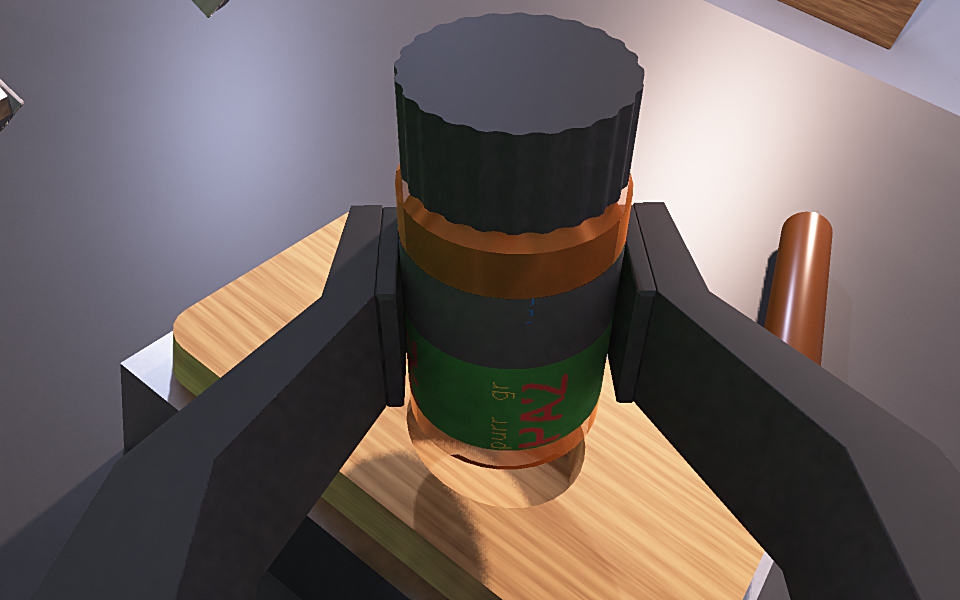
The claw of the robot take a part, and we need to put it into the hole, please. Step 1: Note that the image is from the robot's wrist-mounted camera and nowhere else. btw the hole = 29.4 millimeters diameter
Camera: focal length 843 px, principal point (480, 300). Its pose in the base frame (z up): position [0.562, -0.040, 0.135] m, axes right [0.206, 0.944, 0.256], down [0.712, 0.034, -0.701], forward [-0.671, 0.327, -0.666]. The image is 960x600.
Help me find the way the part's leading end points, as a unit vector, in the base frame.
[0.06, 0.24, -0.97]
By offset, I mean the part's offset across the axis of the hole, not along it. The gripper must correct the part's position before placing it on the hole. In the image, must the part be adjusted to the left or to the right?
To the right
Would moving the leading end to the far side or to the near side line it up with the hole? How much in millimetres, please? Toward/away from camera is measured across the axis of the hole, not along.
far side, 3 mm
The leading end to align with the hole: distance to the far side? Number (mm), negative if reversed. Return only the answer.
3
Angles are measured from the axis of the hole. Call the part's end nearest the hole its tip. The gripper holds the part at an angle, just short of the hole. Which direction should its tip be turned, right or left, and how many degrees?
Left, 14 degrees
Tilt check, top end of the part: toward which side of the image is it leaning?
Left
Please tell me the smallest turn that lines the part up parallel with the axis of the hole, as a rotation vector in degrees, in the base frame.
[-14, 3, 0]
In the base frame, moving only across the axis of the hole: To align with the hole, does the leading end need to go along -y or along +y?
+y
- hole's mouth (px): (497, 426)
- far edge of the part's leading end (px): (526, 346)
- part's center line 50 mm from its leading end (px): (517, 101)
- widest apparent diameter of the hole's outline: 186 px
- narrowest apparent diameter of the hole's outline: 141 px
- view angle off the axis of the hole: 41°
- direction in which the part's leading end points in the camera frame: [-0.01, 0.73, 0.69]
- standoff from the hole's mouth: 10 mm
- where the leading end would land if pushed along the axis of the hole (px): (487, 438)
